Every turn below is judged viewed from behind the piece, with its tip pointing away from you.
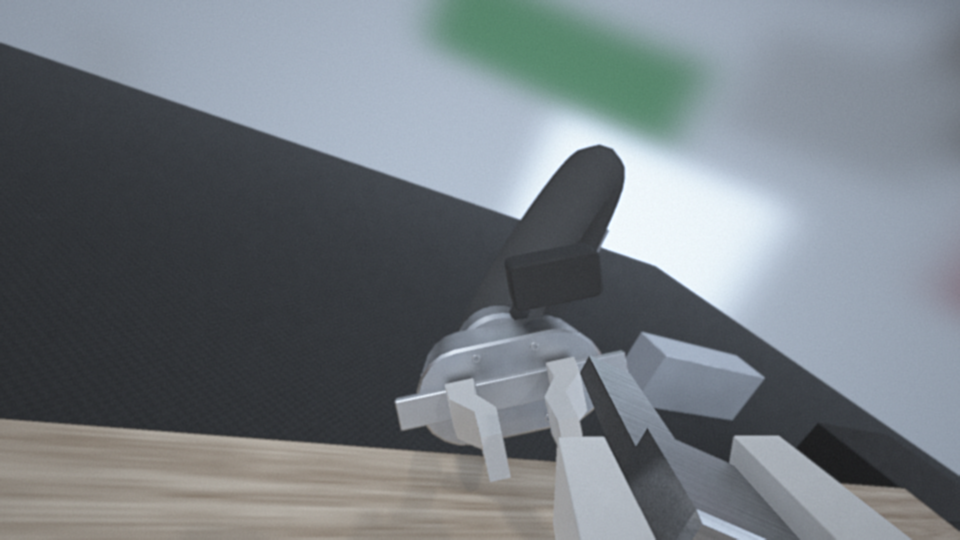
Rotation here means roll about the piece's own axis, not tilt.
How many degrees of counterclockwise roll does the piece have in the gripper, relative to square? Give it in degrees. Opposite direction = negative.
-24
